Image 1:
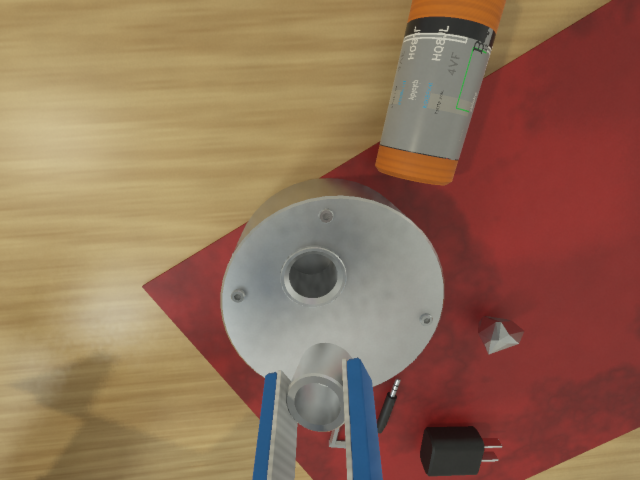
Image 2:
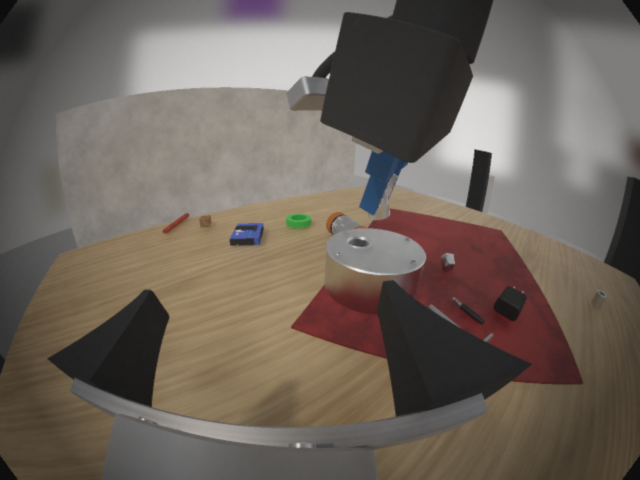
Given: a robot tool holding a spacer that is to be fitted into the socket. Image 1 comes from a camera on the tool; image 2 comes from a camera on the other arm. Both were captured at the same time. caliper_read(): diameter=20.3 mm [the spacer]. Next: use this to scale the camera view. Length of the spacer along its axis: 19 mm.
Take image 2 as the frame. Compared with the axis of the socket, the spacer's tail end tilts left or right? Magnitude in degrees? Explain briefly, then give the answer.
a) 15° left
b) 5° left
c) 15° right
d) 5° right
Leading end at (379, 215)
10 mm back along its center line: (377, 205)
If it were straight, that would be at (380, 204)
The difference has a component of 2.9 px left
At about 1.1 px/mm, that's 2.9 / 1.1 = 2.6 mm
Its tail end leans asin(2.6 / 10) = 15° that way, so its leading end points right
Answer: a
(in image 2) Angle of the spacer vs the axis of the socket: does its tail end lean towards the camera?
Yes
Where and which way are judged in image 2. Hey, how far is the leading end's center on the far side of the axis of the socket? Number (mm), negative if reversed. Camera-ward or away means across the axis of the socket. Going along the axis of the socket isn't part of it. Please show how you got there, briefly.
Image 2: leading end at (379, 215), socket at (359, 241)
Image 1: leading end at (327, 368), socket at (313, 278)
Let g be the gap along the axis, d the offset away from image 2's camera, and s the offset to the right in image 2
s ≈ 16.8 mm
In image 2 it looks 25.4 mm out along the axis: 0.91 g + 0.41 d - 0.02 s = 25.4
In image 1 it looks 1.1 mm across the axis (right is positive): 0.8 d + 0.59 s = 1.1
Solving: g = 33.2 mm, d = -11.0 mm
Answer: -11.0
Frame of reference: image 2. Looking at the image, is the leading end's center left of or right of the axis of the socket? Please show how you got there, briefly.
Leading end at (379, 215), socket at (359, 241)
Gap along the axis ≈ 33.1 mm
Pushed straight in, it lands at (375, 247)
Its miss has a component of 16.9 px right
Scale that way ≈ 1.01 px/mm
Offset = 16.9 / 1.01 = 16.7 mm
Answer: Right
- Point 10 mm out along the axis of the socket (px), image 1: (314, 289)
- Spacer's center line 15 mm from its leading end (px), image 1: (319, 395)
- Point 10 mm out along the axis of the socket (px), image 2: (360, 232)
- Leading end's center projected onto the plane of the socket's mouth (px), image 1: (320, 318)
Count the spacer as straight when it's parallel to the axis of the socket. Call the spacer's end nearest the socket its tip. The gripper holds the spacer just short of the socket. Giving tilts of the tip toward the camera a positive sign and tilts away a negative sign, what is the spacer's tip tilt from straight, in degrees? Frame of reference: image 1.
-9°
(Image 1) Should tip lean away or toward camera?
toward
